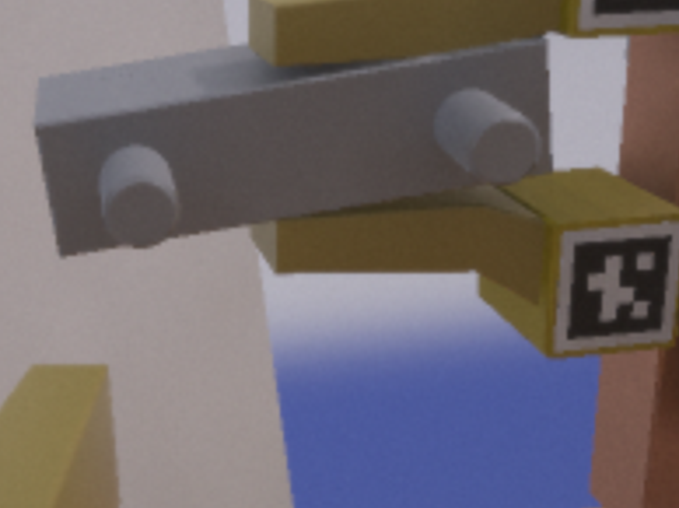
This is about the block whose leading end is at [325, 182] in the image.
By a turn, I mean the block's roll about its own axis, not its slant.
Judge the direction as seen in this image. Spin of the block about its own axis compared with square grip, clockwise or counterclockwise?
Counterclockwise
